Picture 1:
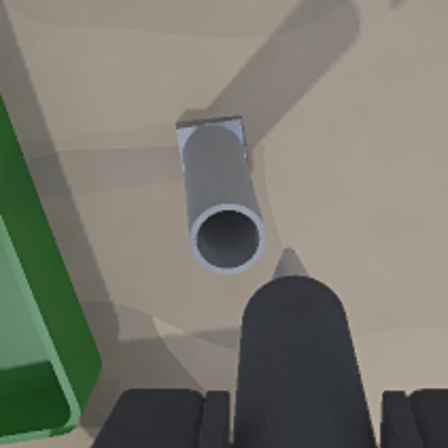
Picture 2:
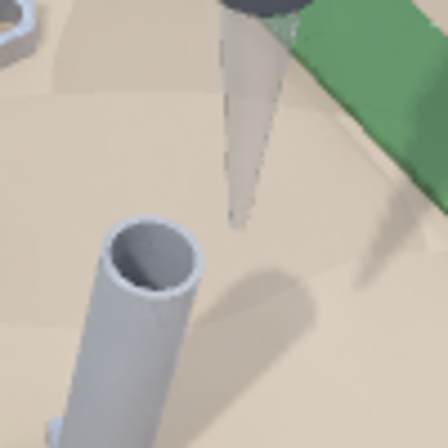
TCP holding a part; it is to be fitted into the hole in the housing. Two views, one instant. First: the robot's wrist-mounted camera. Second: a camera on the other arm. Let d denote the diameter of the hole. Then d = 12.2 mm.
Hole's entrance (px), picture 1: [228, 239]
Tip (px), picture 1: [288, 253]
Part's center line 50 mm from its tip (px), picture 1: [295, 344]
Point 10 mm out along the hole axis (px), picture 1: [231, 261]
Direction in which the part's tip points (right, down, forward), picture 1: [0.01, -0.30, 0.95]
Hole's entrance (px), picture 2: [152, 256]
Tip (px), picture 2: [237, 226]
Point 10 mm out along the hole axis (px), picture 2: [163, 211]
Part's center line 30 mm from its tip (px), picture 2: [254, 55]
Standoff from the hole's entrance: 8.3 mm
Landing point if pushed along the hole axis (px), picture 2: [227, 262]
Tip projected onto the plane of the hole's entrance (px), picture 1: [283, 235]
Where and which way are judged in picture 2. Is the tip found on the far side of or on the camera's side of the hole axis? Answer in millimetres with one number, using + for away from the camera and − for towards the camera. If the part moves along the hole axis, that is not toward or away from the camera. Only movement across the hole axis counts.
2.4
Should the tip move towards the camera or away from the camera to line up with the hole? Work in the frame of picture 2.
Towards
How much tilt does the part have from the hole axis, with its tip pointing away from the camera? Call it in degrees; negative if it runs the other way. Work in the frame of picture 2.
-8.2
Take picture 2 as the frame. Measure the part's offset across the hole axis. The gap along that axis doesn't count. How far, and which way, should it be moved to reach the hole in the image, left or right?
10.4 mm left
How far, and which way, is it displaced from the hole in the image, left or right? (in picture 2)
10.4 mm right
